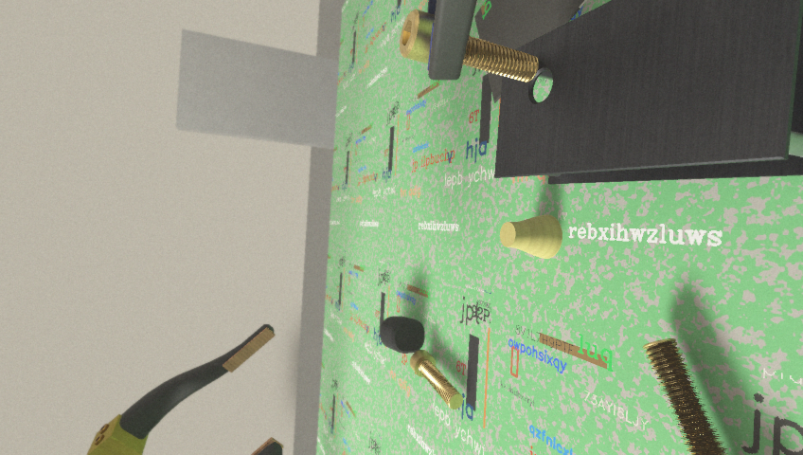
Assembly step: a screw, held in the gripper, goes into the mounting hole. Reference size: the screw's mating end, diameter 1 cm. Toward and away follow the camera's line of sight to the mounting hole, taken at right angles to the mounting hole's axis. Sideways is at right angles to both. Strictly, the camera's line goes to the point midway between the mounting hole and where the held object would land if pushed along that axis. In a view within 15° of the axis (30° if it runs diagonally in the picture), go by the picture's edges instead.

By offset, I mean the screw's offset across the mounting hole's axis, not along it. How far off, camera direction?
8 mm too far from the camera.

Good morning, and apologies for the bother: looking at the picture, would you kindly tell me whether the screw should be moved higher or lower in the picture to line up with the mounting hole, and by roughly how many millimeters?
Lower, by 5 mm

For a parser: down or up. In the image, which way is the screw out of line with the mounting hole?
up

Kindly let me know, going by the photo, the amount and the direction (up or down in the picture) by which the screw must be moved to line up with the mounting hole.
Down, 5 mm

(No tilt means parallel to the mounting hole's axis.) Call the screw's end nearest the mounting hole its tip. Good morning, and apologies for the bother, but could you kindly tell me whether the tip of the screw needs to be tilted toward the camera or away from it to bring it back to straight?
Away

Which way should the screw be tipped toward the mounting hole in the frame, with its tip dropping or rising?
rising

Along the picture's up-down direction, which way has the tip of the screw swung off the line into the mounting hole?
Downward

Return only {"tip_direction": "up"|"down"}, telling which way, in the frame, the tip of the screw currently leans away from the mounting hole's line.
{"tip_direction": "down"}
